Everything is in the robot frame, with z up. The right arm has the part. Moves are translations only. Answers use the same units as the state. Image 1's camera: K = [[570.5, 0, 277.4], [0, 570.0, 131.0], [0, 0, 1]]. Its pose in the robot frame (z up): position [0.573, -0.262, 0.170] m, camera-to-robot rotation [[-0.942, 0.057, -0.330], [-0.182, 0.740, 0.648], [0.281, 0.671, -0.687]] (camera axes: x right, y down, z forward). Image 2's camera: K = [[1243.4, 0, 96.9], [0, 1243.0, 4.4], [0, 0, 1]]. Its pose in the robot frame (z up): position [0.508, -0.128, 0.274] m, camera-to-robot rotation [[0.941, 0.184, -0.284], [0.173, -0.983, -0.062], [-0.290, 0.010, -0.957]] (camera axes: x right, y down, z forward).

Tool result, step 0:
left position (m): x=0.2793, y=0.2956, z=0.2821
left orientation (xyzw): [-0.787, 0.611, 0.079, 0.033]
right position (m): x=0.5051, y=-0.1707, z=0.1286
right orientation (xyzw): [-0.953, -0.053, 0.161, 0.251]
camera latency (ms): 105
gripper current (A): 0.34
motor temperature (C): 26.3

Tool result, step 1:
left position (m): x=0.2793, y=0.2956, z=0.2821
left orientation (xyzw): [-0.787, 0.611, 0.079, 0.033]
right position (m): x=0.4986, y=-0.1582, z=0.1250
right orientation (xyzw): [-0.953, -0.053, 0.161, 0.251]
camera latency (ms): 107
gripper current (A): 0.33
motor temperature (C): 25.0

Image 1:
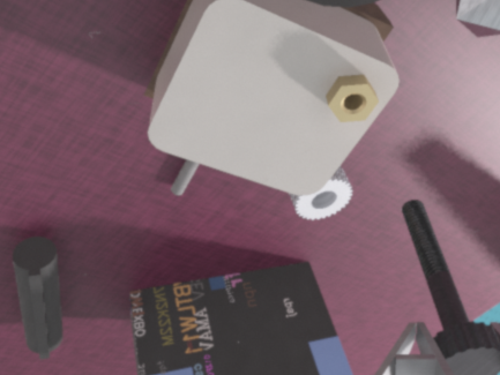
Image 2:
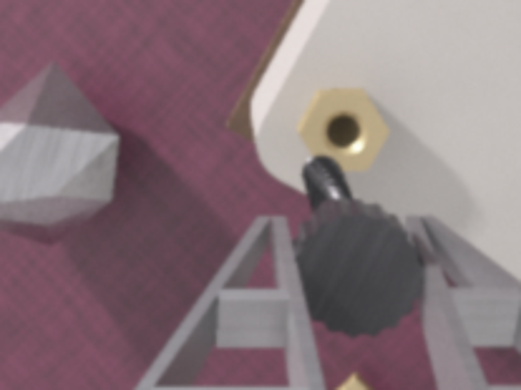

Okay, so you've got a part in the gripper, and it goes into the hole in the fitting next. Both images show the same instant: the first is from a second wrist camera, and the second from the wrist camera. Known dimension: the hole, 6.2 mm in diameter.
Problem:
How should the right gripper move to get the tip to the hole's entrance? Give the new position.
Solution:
x=0.4973, y=-0.1572, z=0.0817
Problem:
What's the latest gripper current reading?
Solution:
0.33 A
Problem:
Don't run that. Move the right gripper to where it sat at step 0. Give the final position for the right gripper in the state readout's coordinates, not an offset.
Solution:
x=0.5051, y=-0.1707, z=0.1286
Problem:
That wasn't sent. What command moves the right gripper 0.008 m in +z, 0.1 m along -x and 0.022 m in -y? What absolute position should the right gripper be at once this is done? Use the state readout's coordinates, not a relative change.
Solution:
x=0.3986, y=-0.1802, z=0.1330
